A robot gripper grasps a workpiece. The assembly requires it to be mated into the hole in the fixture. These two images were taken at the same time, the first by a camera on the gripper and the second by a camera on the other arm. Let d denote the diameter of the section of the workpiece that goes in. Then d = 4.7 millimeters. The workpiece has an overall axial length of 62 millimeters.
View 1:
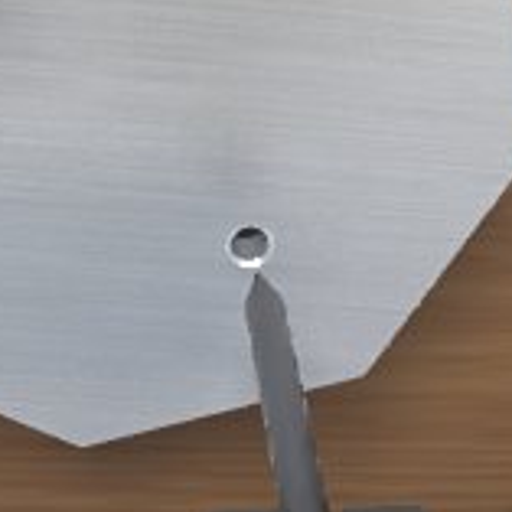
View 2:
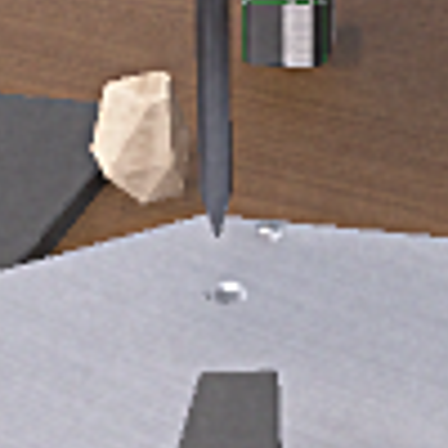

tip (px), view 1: (258, 274)
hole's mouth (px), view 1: (250, 246)
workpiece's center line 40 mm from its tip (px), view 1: (300, 488)
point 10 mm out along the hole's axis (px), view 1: (258, 288)
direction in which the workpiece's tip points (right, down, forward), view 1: [-0.02, -0.53, 0.85]
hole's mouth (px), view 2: (225, 293)
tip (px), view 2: (217, 235)
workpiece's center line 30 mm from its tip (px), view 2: (212, 35)
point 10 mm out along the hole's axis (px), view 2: (224, 232)
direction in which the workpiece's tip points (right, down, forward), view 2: [0.00, 0.92, 0.40]
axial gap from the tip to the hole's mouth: 11 mm
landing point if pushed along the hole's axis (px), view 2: (218, 300)
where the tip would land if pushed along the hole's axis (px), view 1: (249, 230)
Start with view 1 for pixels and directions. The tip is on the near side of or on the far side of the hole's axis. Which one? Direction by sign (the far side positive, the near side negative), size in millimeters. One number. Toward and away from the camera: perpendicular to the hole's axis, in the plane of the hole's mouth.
-2
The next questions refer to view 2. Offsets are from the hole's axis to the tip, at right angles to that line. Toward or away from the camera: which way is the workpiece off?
Toward the camera
